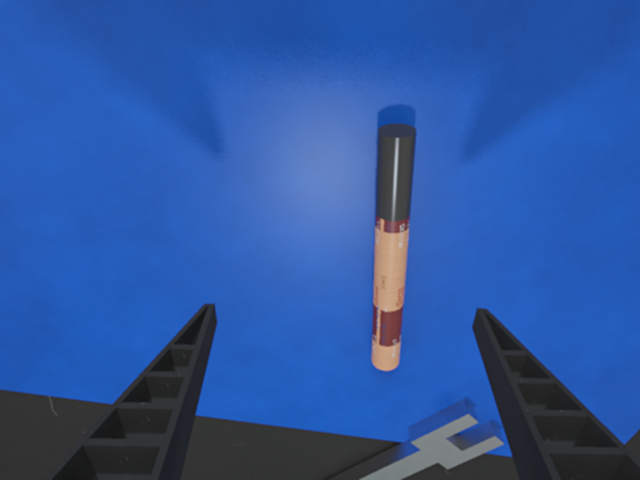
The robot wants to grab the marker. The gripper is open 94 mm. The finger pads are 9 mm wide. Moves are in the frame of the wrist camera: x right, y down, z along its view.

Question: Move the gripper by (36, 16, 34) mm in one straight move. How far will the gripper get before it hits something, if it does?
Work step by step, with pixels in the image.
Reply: Path of the gripper's tip: (345, 315) to (424, 340)
Height above the table: 71 mm to 52 mm
Nothing is in the way.
Answer: All the way
